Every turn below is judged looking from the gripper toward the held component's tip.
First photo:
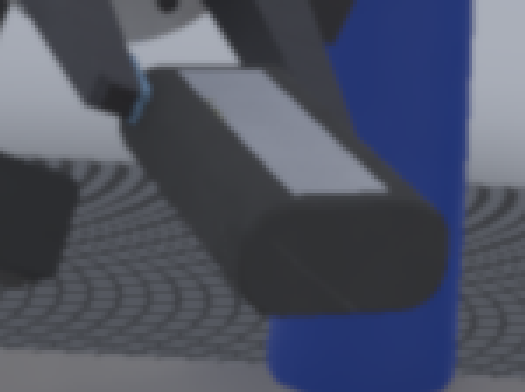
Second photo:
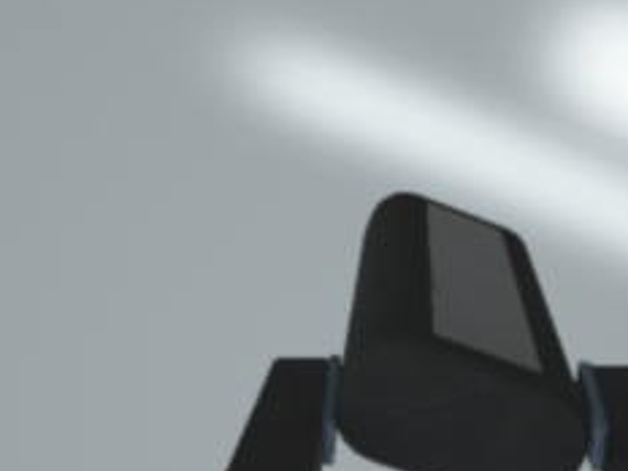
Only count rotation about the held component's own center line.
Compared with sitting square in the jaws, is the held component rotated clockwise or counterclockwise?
clockwise
